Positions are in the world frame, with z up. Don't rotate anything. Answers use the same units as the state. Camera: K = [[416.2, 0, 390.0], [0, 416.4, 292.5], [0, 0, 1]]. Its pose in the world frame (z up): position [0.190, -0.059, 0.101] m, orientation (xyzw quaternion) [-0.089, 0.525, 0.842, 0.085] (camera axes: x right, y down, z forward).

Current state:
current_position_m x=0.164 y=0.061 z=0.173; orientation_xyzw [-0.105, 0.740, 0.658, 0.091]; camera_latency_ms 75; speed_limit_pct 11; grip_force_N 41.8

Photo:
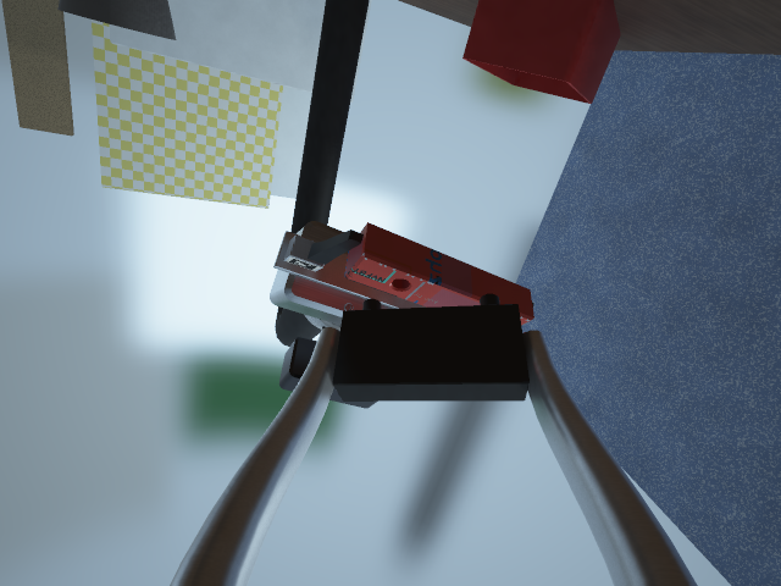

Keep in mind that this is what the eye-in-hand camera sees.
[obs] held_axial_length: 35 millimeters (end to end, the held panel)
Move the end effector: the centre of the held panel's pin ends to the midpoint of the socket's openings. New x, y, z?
x=0.154 y=0.080 z=0.181
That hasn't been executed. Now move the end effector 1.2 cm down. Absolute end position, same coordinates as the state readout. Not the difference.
x=0.164 y=0.061 z=0.161
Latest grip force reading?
41.8 N
